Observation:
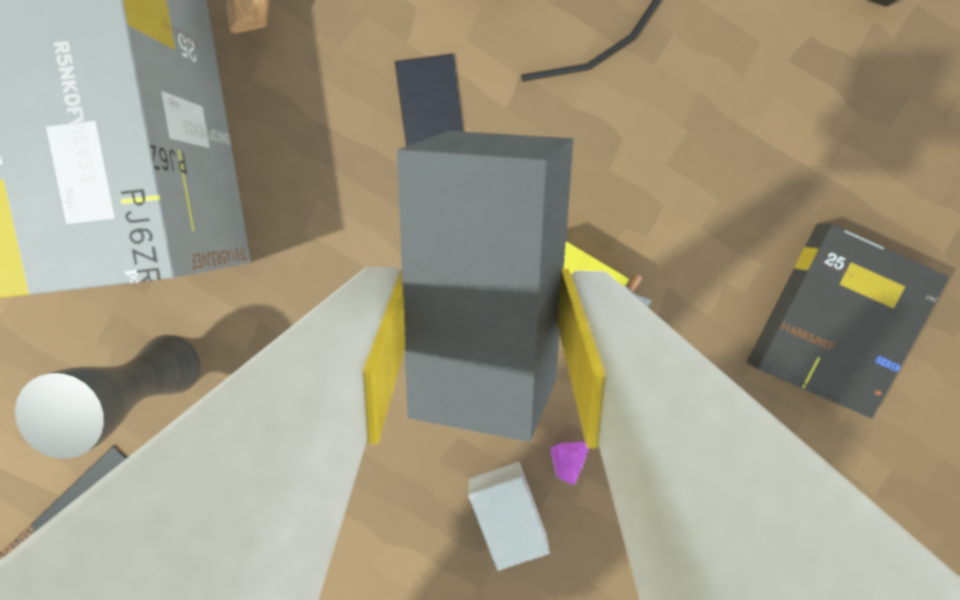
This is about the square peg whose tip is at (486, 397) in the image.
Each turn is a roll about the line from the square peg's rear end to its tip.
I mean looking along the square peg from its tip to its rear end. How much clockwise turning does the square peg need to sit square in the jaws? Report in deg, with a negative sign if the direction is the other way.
17

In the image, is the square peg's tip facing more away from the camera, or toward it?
away

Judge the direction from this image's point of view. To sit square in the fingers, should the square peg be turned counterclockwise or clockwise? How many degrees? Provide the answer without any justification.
counterclockwise, 17°
